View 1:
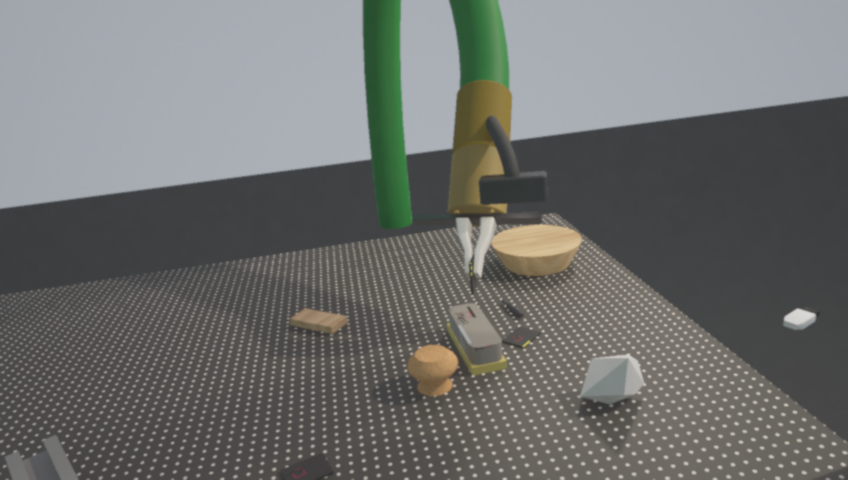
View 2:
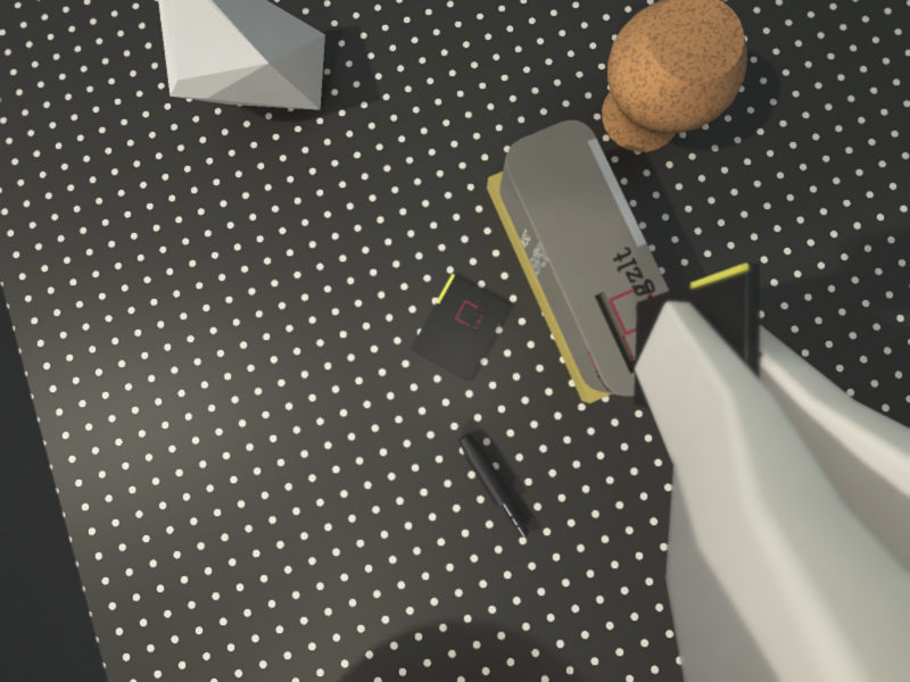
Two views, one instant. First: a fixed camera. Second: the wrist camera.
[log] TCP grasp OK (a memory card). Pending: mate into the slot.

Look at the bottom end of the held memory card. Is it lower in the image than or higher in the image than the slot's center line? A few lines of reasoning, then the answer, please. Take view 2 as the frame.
Leading end at (639, 353), slot at (617, 332)
Gap along the axis ≈ 20.0 mm
Pushed straight in, it lands at (604, 355)
Its miss has a component of 21.2 px down in the image
Scale that way ≈ 3.42 px/mm
Offset = 21.2 / 3.42 = 6.2 mm
Final answer: Lower

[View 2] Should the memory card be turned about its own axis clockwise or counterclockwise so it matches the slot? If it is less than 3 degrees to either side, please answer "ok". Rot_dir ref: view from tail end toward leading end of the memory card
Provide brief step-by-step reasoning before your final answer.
Across its leading end, its midline runs from (638, 404) to (640, 302)
Matched to the slot, that would run from (661, 400) to (617, 306)
So it's rolled about 27° clockwise
Final answer: Counterclockwise

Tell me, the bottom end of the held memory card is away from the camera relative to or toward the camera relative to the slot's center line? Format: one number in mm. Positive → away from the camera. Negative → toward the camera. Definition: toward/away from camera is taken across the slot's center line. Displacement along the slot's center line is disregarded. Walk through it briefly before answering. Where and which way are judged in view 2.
View 2: leading end at (639, 353), slot at (617, 332)
View 1: leading end at (474, 289), slot at (471, 311)
Let g be the gap along the axis, d the offset away from view 2's camera, and s the offset downward in view 2
s ≈ 6.2 mm
In view 2 it looks 3.6 mm out along the axis: 0.41 g + 0.91 d - 0.06 s = 3.6
In view 1 it looks 20.6 mm out along the axis: 0.89 g + 0.45 s = 20.6
Solving: g = 20.0 mm, d = -4.7 mm
Final answer: -4.7

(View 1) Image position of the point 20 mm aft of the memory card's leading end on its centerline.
(472, 270)

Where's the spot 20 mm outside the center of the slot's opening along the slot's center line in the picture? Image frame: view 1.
(469, 292)

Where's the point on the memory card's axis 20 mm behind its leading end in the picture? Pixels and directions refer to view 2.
(696, 349)

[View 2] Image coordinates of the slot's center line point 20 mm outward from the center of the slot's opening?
(654, 324)

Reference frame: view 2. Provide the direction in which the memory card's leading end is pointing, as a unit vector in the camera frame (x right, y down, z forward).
[0.02, 0.07, 1.00]

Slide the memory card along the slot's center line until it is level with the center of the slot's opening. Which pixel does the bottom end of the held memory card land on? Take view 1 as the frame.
(476, 308)
